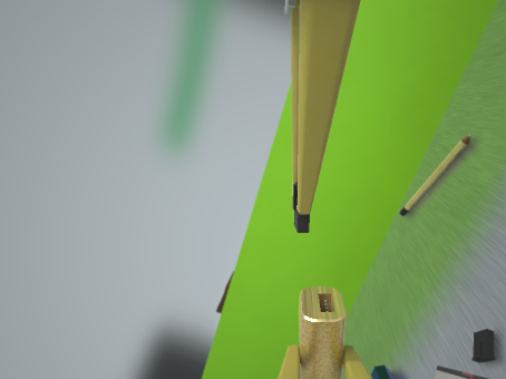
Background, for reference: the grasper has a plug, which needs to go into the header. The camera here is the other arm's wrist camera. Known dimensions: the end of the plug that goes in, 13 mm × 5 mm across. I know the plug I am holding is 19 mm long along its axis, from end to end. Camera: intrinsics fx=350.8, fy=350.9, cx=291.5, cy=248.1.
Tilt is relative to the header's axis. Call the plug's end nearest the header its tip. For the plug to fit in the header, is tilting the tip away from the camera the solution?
Yes
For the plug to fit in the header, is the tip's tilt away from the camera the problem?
No
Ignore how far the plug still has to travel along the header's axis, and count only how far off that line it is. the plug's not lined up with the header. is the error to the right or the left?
to the left
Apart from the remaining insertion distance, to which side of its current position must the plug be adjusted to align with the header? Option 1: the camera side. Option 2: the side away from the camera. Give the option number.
1
